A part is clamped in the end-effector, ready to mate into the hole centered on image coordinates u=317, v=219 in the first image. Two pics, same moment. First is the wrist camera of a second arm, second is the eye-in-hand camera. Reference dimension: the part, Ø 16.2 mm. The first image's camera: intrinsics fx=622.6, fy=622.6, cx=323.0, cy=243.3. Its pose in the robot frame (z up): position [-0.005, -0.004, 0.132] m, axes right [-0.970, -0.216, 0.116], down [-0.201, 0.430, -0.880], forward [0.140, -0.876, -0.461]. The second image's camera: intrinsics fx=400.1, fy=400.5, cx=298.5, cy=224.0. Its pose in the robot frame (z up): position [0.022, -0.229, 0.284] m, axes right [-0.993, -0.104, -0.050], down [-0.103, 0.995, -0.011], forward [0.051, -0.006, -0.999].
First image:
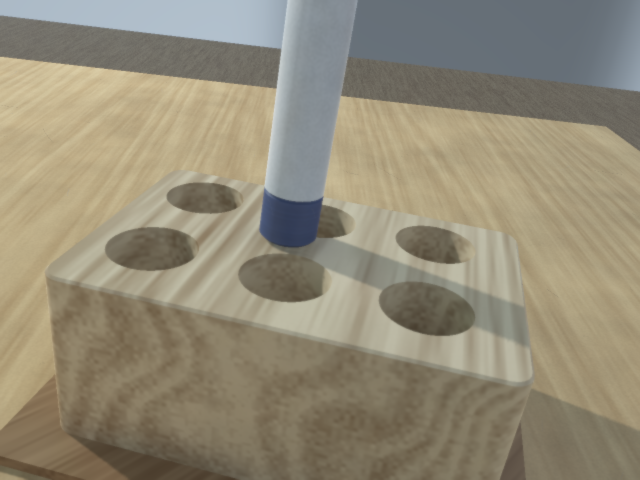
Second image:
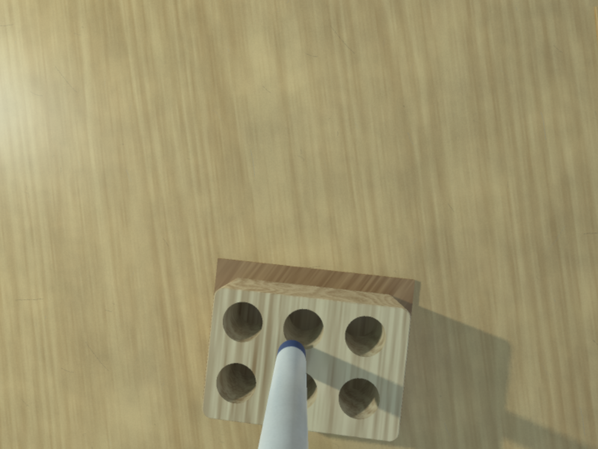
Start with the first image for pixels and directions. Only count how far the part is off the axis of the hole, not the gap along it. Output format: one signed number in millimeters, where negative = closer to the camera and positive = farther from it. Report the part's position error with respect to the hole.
-13.2

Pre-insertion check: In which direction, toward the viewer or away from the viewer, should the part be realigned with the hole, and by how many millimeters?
Away from the viewer, 13.2 mm

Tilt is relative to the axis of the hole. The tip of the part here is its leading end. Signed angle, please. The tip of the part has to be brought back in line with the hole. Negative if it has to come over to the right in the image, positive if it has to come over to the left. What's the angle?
-2.4°

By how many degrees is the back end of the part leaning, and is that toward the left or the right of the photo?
2.4°, toward the right.

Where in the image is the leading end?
(287,235)

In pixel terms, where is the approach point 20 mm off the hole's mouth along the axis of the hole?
(325,157)

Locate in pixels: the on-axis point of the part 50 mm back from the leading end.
(314,55)

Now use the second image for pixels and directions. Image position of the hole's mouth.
(303,329)

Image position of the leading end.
(291,353)

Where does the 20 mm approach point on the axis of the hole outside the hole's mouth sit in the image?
(302,338)

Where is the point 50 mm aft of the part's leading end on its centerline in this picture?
(288,387)

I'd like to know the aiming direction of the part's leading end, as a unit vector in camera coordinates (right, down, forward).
[0.01, 0.02, 1.00]

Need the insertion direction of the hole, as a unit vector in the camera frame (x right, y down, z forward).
[0.05, 0.01, 1.00]

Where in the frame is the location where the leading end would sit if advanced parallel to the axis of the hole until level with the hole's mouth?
(291,353)

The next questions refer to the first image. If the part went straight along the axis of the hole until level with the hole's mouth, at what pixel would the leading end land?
(287,236)

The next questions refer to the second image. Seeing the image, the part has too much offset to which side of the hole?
The left

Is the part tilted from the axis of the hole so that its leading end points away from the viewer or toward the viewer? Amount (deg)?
Away, 0.7°
